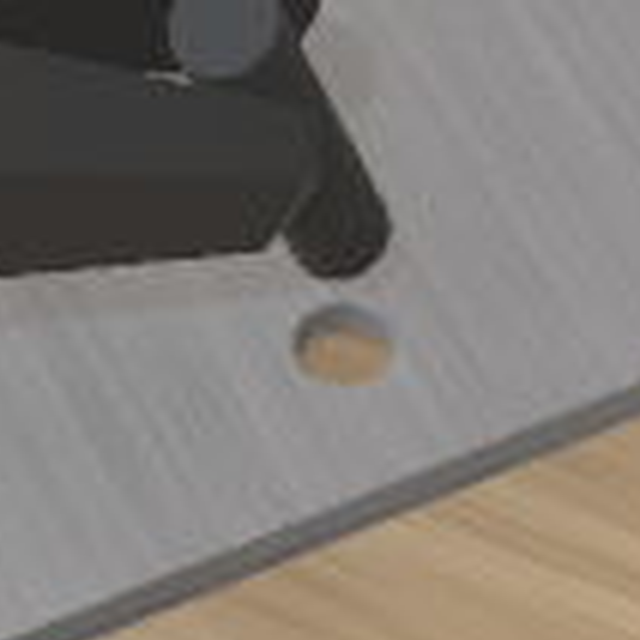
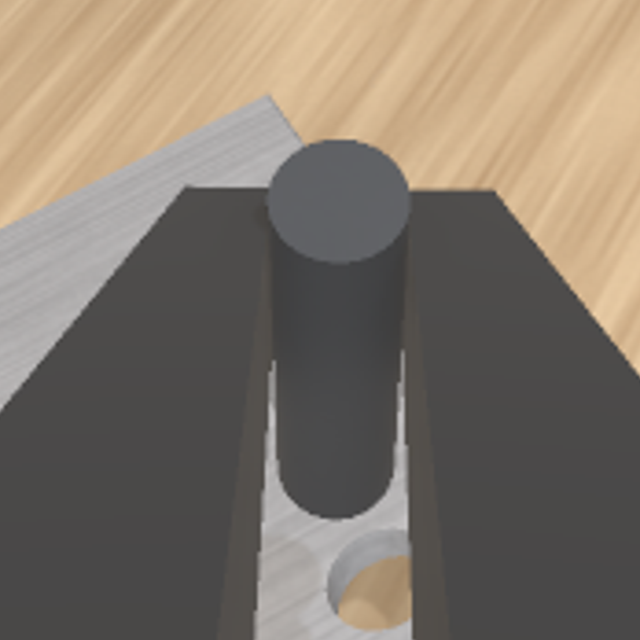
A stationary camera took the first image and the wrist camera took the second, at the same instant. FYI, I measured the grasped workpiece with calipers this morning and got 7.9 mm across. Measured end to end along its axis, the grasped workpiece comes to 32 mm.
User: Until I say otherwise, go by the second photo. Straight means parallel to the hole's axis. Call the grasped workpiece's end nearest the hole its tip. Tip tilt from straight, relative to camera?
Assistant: 18° away from the camera.
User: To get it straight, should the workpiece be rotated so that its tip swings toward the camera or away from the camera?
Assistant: Toward the camera
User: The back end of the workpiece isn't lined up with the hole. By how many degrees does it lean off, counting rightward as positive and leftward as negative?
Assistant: +10°
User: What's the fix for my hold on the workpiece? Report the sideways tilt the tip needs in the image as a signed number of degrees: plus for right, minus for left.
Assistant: 10°
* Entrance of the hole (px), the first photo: [343, 343]
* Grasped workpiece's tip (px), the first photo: [340, 232]
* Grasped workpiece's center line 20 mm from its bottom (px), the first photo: [271, 108]
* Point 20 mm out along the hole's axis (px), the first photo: [341, 164]
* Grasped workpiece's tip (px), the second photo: [335, 462]
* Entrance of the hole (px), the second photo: [382, 578]
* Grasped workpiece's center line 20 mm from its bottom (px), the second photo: [337, 311]
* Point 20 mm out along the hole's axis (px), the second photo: [307, 388]
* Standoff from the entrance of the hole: 13 mm
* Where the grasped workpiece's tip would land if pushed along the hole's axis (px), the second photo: [382, 580]
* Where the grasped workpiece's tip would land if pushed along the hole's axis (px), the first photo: [341, 343]
